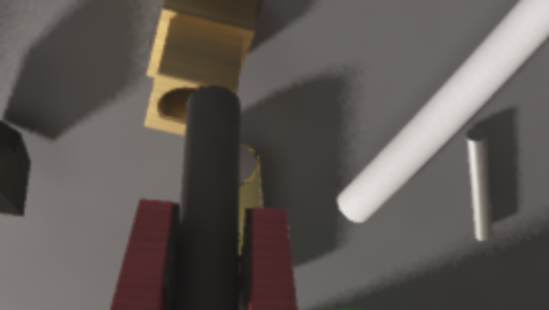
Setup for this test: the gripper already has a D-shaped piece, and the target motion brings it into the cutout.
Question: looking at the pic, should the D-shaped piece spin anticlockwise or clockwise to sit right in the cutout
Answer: clockwise

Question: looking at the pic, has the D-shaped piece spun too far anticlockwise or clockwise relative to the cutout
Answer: anticlockwise

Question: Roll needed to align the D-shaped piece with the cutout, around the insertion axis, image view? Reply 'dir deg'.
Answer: cw 11

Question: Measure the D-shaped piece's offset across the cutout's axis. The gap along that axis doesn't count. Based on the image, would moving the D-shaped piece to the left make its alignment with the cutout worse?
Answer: No

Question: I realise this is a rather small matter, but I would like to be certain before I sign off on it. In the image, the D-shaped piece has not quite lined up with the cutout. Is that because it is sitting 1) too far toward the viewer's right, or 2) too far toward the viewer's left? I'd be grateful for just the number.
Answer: 1

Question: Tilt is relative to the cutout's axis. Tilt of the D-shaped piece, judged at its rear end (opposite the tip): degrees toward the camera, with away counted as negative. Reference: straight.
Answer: -2°

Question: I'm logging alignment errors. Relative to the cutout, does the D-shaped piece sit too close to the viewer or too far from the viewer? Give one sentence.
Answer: It sits too close to the viewer.

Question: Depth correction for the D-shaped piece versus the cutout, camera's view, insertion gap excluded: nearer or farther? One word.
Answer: farther

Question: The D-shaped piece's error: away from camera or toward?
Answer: Toward the camera.

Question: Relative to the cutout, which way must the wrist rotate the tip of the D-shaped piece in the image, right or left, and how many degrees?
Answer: Right, 4 degrees

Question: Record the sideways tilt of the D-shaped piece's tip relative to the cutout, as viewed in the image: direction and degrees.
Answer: Left, 4°
